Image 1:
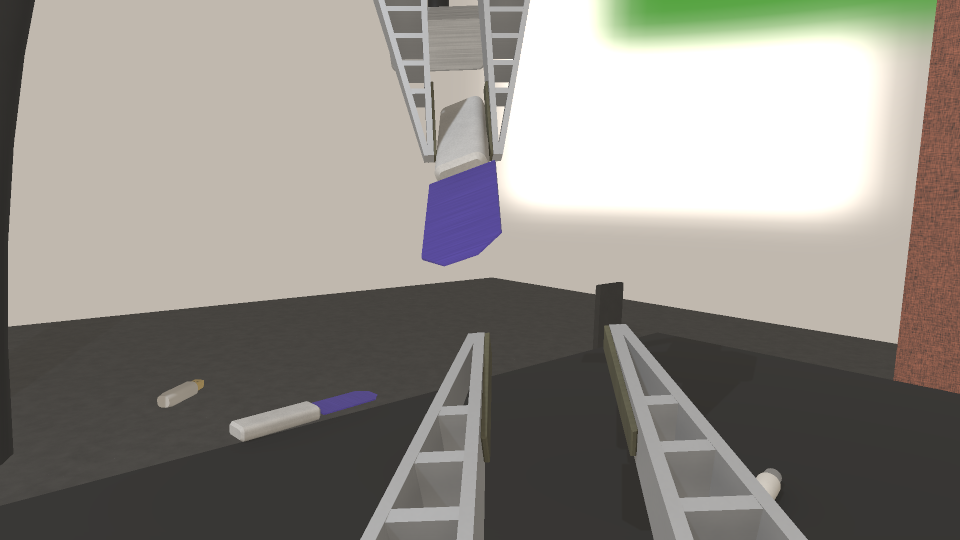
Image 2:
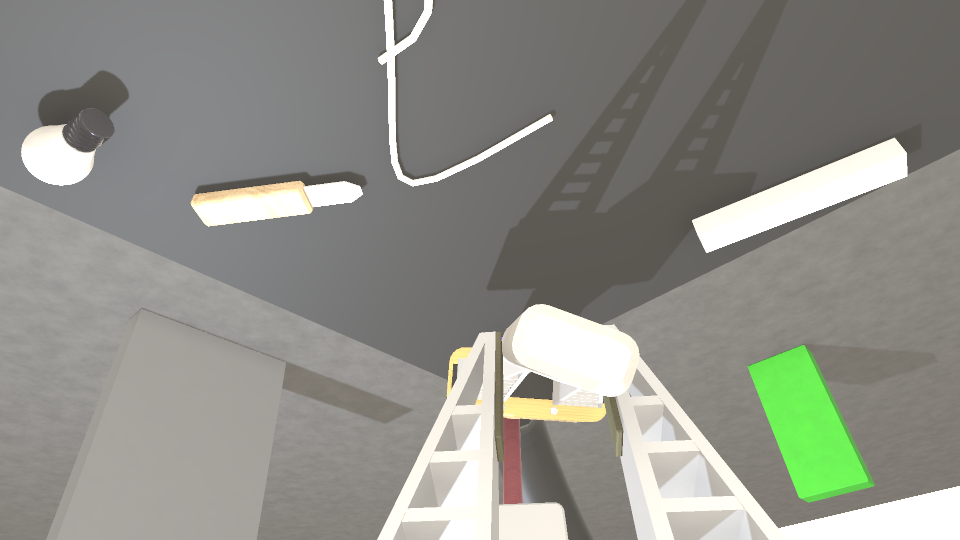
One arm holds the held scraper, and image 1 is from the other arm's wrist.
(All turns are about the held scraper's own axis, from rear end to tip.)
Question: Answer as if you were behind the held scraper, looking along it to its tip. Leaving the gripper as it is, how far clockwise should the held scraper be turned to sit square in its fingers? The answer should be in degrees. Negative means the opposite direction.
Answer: -24

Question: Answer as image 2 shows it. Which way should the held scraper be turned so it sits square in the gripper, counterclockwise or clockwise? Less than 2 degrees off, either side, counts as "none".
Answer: counterclockwise

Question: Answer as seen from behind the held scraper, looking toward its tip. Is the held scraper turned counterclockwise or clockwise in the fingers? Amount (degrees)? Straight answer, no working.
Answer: clockwise, 24 degrees
